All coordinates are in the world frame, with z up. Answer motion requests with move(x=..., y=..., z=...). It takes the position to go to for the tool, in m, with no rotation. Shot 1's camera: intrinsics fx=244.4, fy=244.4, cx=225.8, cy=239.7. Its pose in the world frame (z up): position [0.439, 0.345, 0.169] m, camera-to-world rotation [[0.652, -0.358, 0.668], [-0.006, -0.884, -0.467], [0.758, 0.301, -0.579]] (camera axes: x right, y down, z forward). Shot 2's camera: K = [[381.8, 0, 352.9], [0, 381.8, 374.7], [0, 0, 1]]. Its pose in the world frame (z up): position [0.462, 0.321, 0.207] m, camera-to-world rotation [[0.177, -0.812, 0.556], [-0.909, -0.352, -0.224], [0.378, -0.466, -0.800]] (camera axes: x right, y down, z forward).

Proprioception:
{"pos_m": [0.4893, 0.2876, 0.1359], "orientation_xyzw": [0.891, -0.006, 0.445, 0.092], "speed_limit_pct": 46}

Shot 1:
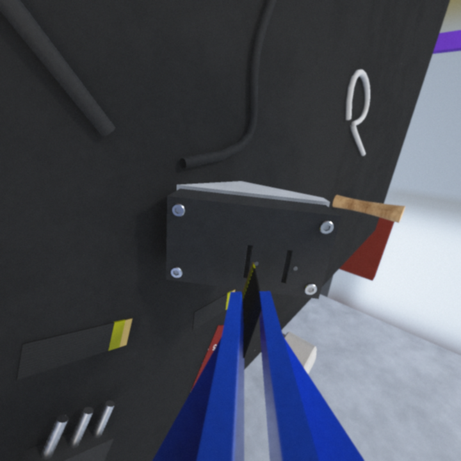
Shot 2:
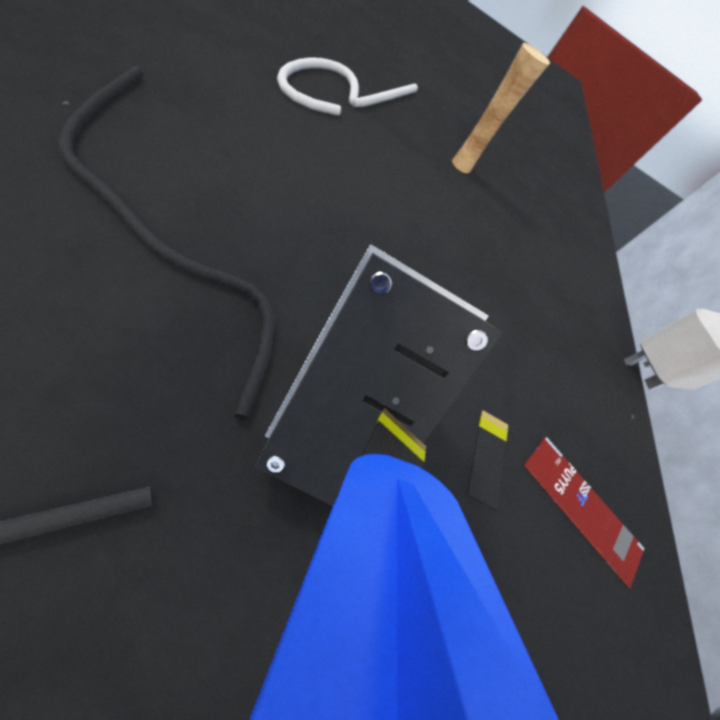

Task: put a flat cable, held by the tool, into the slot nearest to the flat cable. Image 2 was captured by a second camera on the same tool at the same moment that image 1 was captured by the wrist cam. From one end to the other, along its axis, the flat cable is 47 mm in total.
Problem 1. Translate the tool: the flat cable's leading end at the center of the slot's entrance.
move(x=0.4958, y=0.2911, z=0.1309)
